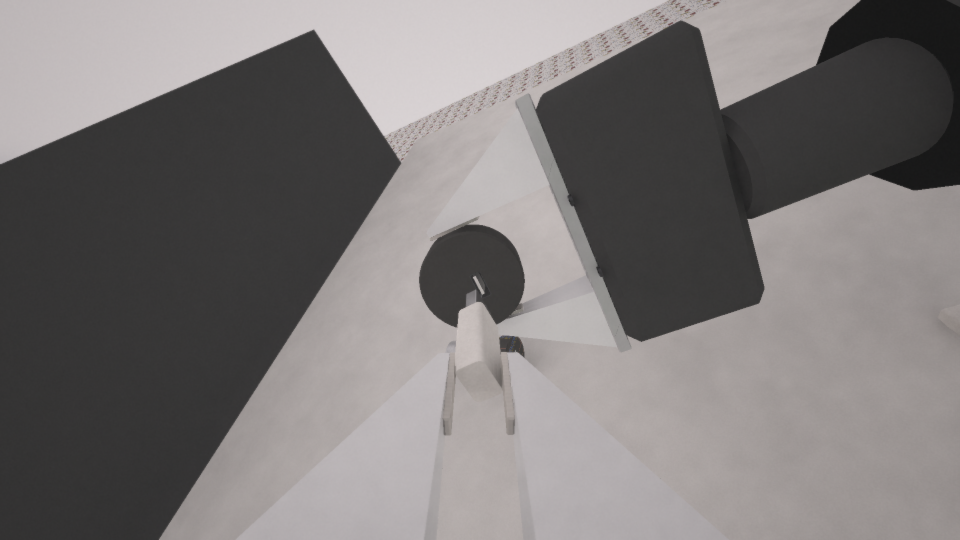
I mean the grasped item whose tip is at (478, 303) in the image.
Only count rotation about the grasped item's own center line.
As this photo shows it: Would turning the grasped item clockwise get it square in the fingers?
Yes
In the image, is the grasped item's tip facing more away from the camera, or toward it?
Away
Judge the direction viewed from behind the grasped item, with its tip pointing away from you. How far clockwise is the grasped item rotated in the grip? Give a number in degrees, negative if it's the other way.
-28
